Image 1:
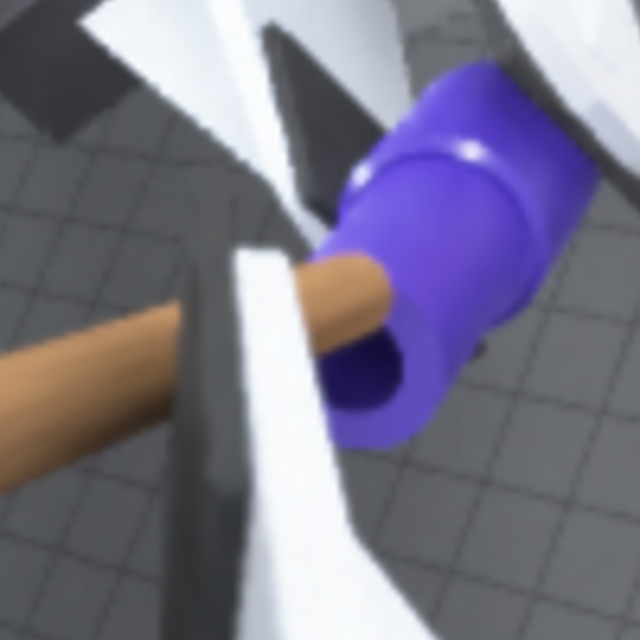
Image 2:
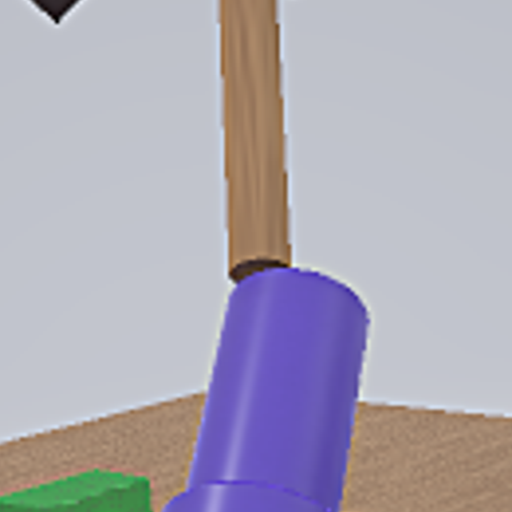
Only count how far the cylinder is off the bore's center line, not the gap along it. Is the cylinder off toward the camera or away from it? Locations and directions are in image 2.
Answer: toward
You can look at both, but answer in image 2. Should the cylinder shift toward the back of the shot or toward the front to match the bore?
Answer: Toward the back
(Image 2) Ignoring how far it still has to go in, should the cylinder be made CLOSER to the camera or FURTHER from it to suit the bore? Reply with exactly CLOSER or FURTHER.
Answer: FURTHER
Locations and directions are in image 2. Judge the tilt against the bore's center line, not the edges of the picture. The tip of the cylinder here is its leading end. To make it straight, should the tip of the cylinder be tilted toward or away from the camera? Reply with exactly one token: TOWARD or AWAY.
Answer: TOWARD
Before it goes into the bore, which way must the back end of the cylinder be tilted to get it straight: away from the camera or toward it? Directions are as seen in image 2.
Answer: The back end must be tilted 11° away from the camera.
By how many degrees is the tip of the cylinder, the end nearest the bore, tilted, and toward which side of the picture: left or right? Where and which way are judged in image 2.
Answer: 13° to the right
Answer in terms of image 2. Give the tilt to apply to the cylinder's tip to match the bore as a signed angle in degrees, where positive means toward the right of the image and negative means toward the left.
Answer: -13°
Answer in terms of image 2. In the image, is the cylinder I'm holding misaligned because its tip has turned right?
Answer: Yes
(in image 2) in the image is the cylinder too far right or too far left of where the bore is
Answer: too far left
